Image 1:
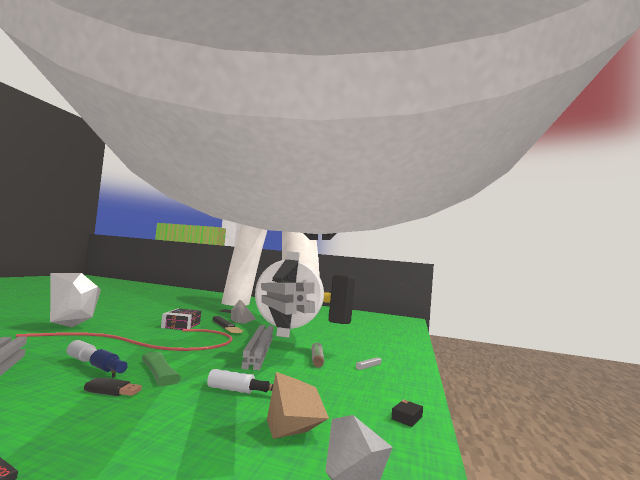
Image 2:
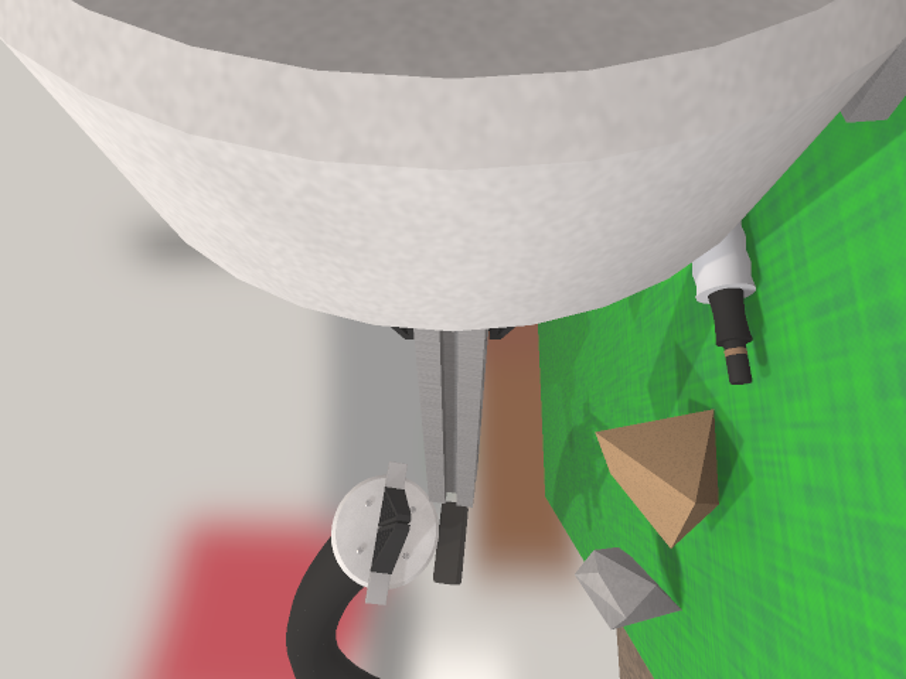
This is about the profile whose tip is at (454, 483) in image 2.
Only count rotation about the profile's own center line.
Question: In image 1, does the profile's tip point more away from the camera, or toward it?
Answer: Toward
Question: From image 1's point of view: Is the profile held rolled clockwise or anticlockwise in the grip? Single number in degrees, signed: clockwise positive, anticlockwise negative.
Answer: -8.7
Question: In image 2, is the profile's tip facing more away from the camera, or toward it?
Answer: Away
